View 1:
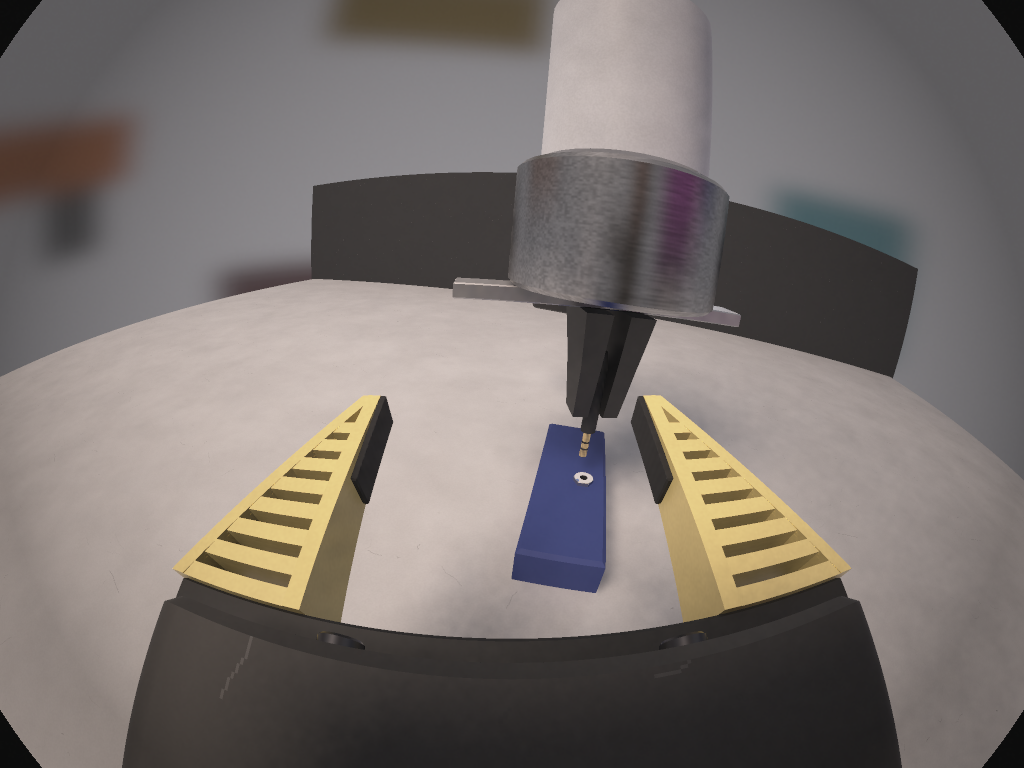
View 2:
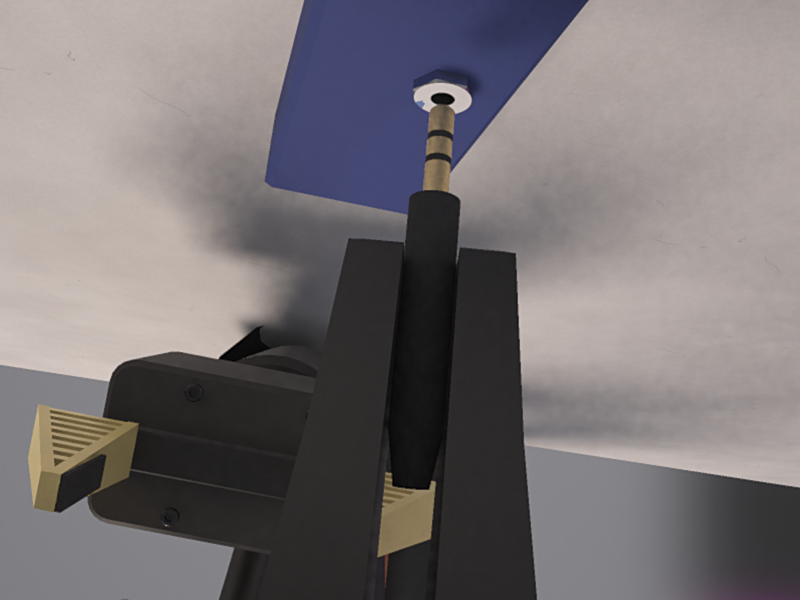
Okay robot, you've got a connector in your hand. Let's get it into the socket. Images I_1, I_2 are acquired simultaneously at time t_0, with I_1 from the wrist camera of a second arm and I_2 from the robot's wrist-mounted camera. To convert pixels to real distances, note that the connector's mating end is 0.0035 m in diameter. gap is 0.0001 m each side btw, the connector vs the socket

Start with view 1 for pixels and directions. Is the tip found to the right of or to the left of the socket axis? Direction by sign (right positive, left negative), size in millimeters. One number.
-2.7

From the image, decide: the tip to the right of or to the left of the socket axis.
left

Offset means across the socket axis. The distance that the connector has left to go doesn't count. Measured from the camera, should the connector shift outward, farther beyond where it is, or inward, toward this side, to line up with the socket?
Inward

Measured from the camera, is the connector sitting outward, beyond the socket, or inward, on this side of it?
Outward

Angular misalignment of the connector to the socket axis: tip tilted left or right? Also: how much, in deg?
0°

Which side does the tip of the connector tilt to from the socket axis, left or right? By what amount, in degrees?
0°
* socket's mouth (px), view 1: [583, 477]
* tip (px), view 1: [582, 456]
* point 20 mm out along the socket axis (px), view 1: [591, 440]
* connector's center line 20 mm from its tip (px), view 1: [590, 418]
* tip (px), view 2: [442, 108]
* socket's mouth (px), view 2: [442, 98]
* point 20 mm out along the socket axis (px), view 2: [431, 220]
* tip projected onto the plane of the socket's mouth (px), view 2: [446, 67]
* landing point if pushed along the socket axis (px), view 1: [580, 467]

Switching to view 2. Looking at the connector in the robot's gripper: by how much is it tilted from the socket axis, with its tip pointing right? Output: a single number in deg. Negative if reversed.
0
